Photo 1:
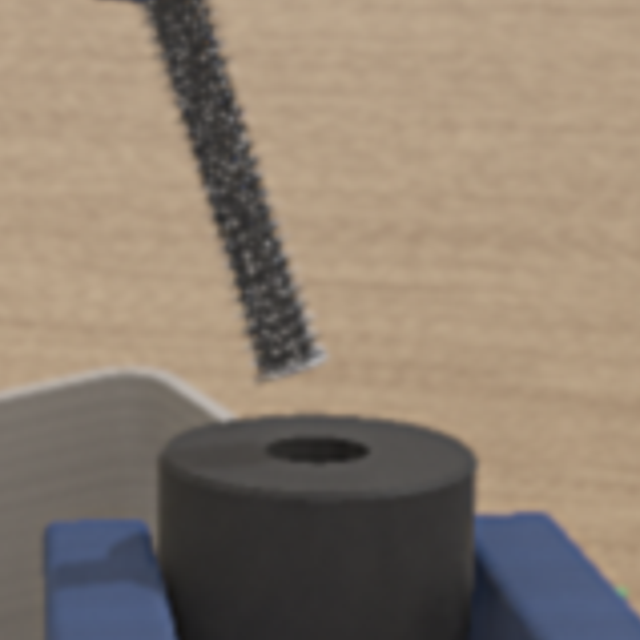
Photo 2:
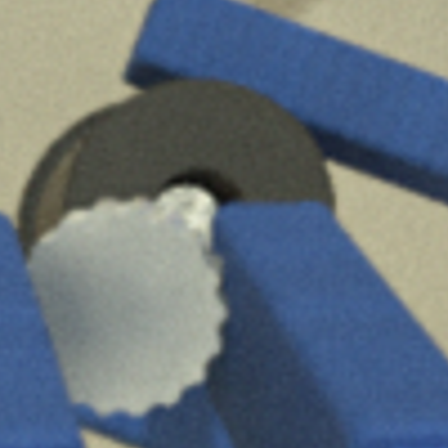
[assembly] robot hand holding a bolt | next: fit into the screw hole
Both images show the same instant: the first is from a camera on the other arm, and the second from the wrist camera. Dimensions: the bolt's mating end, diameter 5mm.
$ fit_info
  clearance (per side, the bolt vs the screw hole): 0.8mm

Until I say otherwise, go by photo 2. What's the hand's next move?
Swing the bolt's tail end 15 deg right and 13 deg up in the image, pivoting on its tip. Shift the bolt 1.7 mm right and 0.9 mm up in the image. Then push it straight in.
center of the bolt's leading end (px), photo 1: (291, 372)
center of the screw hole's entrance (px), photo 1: (316, 450)
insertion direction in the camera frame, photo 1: [0.02, 0.94, 0.33]
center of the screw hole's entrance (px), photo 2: (200, 213)
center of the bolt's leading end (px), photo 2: (185, 220)
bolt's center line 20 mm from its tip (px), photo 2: (149, 269)
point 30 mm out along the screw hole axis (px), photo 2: (279, 172)
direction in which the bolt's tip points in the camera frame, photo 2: [0.27, -0.19, 0.95]
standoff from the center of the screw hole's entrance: 4.6 mm
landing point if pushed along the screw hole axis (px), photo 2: (175, 225)
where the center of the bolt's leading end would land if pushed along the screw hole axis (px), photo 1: (290, 445)
